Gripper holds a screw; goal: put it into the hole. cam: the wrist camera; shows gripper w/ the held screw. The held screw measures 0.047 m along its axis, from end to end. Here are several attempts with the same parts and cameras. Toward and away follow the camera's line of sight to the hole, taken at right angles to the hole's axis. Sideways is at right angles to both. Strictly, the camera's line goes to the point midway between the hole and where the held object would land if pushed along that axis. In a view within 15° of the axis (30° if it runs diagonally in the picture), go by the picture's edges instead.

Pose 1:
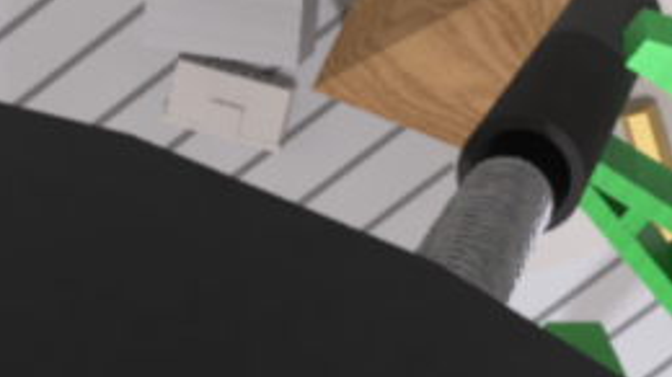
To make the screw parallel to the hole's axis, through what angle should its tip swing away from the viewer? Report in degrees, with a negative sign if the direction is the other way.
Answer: 0
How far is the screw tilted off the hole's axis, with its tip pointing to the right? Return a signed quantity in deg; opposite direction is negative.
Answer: 0
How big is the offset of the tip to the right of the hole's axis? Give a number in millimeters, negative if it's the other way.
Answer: 0.0
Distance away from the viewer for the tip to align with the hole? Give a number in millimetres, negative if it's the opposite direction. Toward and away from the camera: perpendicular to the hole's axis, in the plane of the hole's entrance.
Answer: 0.0
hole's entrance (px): (520, 176)
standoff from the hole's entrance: 5.7 mm

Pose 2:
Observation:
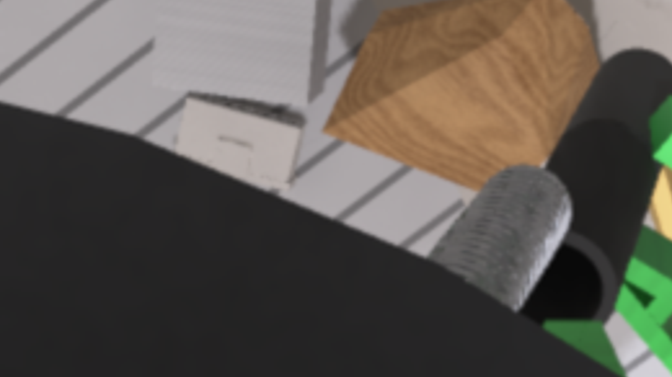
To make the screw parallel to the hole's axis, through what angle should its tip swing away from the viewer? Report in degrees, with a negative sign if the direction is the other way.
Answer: 0
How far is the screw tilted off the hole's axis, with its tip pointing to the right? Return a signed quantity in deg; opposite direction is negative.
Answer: 2
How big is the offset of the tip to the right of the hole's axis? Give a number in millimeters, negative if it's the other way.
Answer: -5.0
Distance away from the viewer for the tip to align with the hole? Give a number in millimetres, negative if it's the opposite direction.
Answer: 6.2
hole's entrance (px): (551, 288)
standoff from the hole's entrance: 0.3 mm

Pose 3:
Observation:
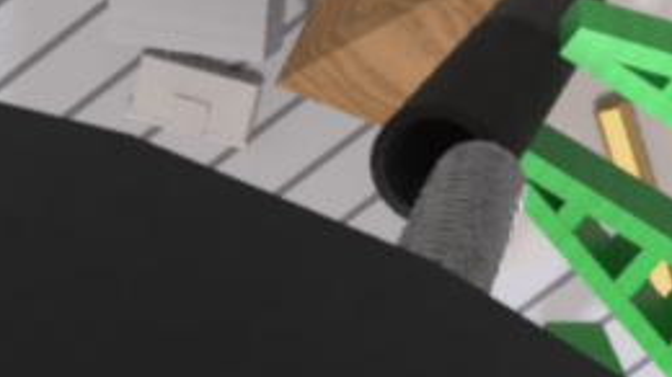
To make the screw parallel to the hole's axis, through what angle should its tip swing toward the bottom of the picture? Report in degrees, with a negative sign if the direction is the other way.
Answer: 3
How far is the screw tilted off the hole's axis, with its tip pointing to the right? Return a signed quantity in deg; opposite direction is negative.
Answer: -3
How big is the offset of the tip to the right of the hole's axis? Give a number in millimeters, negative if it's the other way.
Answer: 3.9
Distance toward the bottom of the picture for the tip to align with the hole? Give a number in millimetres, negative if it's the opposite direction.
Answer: -1.1
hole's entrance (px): (437, 167)
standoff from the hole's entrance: 0.9 mm

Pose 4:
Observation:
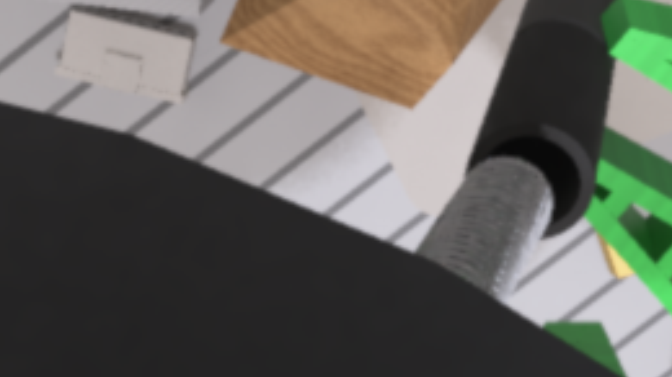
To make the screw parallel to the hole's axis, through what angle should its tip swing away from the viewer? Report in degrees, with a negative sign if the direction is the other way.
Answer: -2
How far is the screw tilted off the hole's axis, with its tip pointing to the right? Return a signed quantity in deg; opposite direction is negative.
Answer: 6
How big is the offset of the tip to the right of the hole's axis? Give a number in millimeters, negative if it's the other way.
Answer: -1.5
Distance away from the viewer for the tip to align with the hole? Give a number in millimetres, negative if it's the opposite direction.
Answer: 0.6
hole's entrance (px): (530, 182)
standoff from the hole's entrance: 5.7 mm

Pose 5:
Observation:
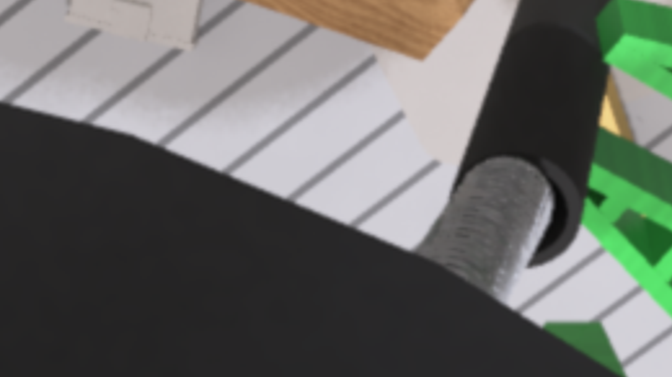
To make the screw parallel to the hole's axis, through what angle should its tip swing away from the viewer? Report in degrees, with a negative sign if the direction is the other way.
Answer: -5
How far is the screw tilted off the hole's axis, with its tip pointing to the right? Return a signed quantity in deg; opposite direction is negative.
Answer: 6
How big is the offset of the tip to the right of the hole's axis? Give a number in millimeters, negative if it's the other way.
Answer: -0.9
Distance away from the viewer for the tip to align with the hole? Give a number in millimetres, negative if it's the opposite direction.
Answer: 1.4
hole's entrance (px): (515, 211)
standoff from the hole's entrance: 0.6 mm

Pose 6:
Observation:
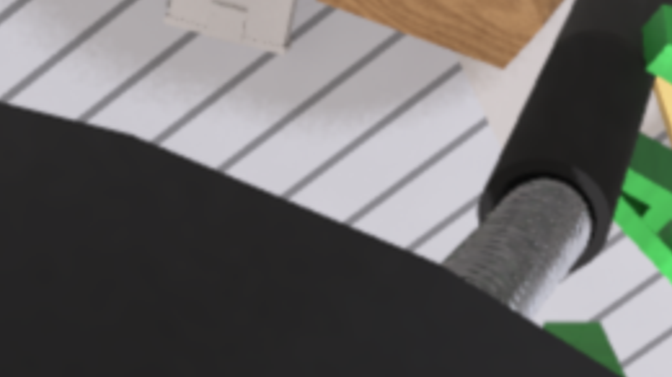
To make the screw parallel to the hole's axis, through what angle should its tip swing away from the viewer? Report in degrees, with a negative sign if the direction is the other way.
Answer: -8
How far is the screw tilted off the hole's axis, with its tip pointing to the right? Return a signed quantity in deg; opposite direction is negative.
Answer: 8
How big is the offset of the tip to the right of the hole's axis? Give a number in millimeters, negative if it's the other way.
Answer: 0.3
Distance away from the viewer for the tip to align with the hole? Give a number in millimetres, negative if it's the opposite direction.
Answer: 0.2
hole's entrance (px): (544, 218)
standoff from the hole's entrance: 0.8 mm

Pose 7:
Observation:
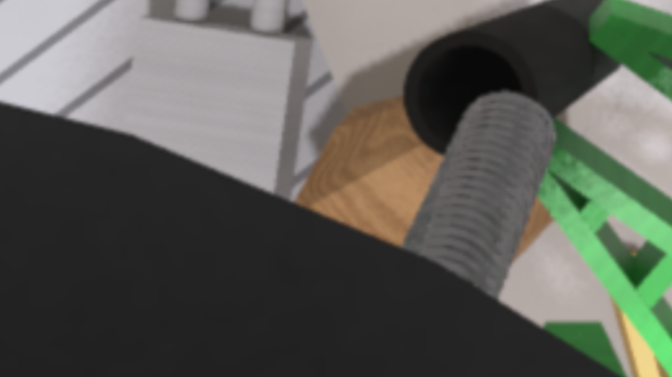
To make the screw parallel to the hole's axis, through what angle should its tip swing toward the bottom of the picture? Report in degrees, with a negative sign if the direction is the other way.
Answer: 21
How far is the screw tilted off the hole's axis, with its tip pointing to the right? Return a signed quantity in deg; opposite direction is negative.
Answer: 1
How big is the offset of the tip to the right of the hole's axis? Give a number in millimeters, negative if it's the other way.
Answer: 3.8
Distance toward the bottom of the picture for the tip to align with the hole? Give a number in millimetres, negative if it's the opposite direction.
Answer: -2.6
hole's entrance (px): (470, 97)
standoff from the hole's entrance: 2.5 mm

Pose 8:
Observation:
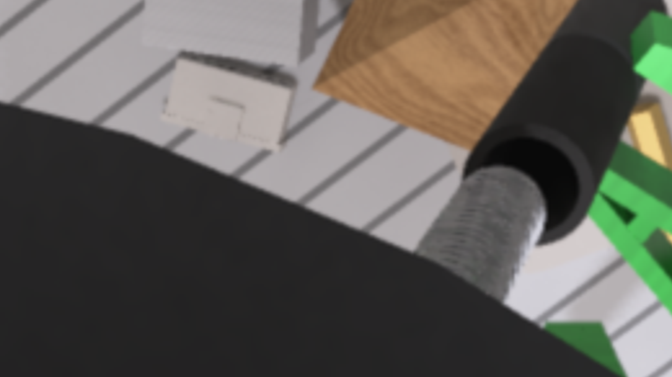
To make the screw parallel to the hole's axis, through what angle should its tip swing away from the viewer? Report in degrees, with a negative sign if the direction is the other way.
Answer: -2
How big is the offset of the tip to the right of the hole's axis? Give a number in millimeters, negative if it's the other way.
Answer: -1.1
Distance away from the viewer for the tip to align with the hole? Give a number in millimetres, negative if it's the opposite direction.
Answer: -2.1
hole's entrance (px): (527, 185)
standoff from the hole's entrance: 2.3 mm
